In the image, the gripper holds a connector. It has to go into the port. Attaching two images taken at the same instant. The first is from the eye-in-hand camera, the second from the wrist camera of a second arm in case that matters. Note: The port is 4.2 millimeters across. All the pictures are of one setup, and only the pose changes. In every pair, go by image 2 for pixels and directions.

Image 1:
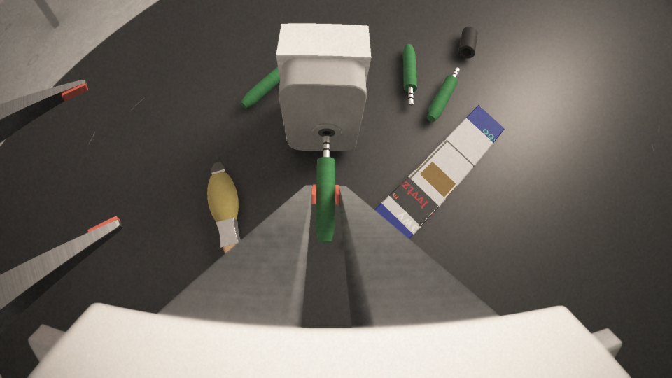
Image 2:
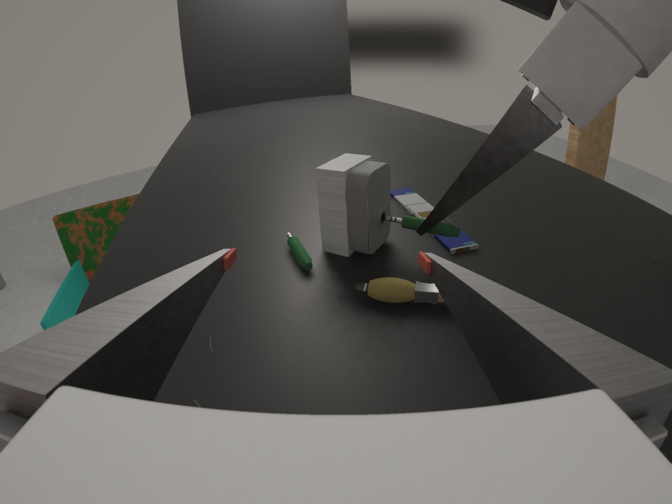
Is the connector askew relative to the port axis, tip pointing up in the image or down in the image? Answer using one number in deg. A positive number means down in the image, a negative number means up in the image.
0.0

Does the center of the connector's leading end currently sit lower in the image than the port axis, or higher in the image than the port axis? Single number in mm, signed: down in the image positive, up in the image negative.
0.0
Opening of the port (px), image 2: [383, 217]
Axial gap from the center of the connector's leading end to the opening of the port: 2.2 mm

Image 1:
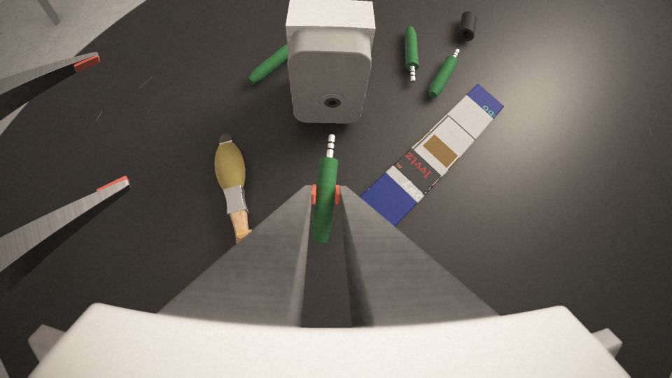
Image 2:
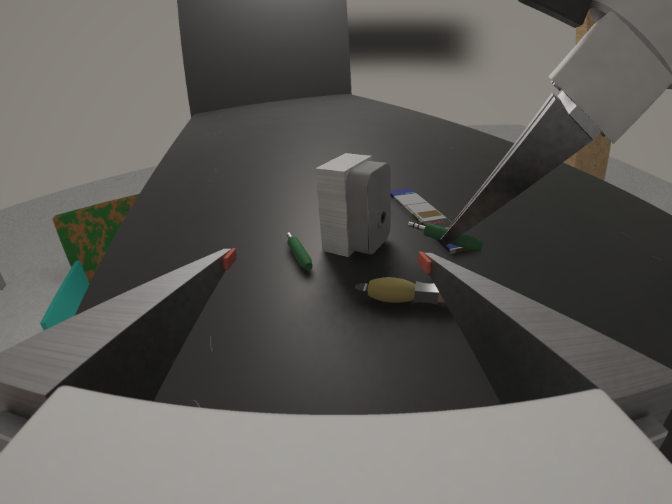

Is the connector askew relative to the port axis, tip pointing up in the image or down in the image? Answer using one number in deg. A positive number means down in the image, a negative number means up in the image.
-5.5

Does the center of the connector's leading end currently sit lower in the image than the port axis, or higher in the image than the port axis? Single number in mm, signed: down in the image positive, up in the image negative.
0.9
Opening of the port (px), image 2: [383, 217]
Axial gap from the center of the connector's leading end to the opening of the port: 19.8 mm

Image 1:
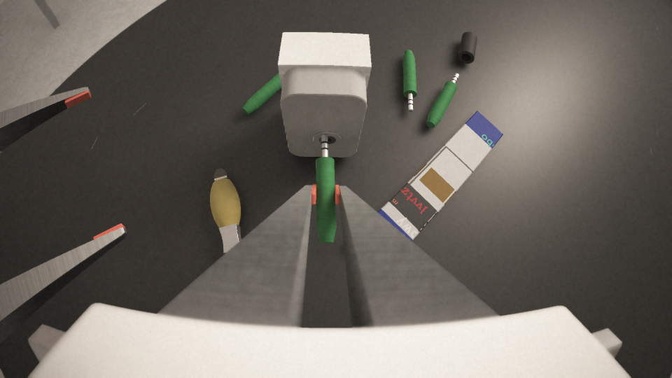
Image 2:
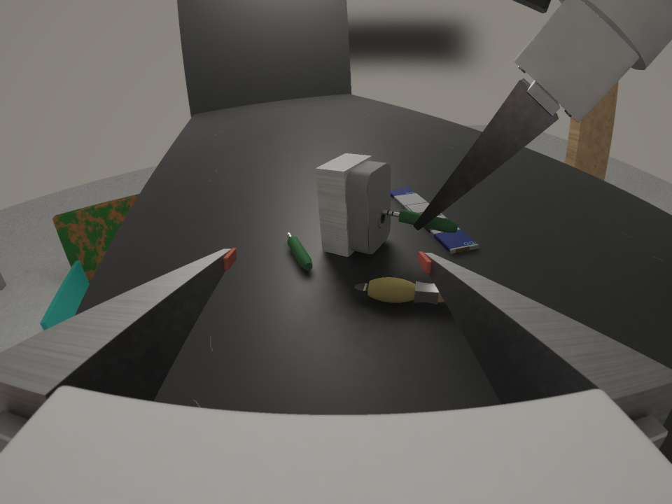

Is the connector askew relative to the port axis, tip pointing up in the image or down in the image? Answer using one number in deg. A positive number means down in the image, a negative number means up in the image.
-1.9

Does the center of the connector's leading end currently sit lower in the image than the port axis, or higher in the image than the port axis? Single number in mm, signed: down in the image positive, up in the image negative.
-4.3
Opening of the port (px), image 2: [383, 217]
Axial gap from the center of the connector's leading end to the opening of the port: 0.2 mm
